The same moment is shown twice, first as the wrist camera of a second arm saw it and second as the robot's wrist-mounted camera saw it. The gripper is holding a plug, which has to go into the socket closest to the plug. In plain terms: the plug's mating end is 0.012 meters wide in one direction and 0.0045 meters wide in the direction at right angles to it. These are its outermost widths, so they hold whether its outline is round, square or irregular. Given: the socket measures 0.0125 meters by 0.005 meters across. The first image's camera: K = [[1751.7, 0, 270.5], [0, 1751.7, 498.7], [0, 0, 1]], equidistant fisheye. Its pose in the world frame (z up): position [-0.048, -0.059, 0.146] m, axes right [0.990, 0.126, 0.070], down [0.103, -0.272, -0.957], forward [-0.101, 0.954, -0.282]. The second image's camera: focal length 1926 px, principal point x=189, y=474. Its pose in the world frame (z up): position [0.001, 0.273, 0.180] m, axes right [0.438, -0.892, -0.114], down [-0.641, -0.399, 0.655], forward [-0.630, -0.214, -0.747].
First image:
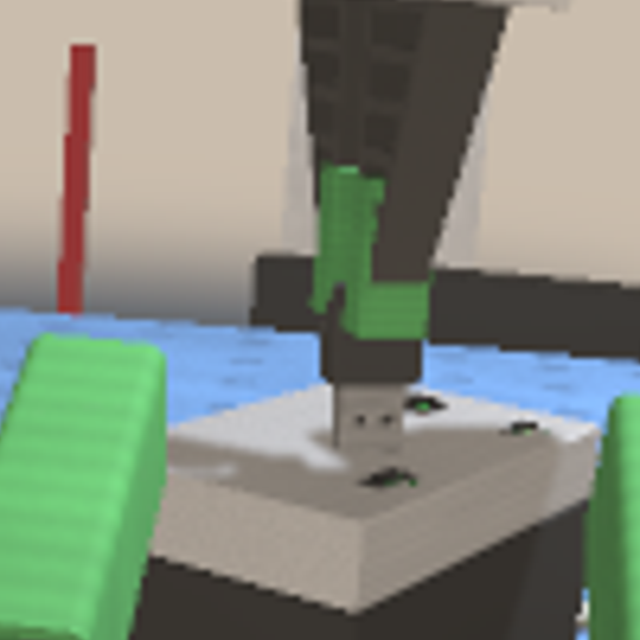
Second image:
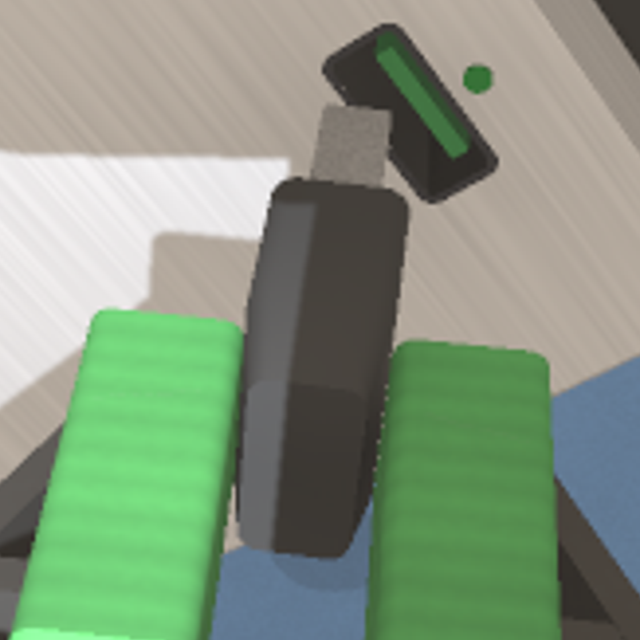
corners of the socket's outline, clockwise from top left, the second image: x=328, y=66, x=390, y=28, x=492, y=164, x=430, y=198
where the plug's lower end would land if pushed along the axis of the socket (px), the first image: x=365, y=472
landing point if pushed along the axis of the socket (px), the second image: x=353, y=145
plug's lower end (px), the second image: x=349, y=181
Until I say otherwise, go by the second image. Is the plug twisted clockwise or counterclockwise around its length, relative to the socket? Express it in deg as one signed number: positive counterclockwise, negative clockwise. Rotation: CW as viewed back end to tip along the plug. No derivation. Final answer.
-40
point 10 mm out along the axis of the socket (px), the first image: x=391, y=424
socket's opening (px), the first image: x=386, y=478
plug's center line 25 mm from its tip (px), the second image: x=308, y=423
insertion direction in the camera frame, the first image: [-0.07, 0.96, 0.28]
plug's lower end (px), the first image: x=367, y=448
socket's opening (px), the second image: x=411, y=116
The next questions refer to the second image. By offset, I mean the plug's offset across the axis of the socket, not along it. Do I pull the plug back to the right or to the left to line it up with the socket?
right
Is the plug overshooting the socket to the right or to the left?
left
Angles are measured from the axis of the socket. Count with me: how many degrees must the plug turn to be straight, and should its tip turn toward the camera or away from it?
2 degrees, away from the camera.
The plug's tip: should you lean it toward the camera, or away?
away
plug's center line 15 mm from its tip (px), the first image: x=370, y=365
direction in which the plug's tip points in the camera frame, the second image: [0.16, -0.67, 0.72]
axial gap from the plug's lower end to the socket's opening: 4.6 mm
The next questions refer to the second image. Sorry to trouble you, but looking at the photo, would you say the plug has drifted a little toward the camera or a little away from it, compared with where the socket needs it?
away
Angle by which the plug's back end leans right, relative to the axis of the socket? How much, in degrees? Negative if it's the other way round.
-2
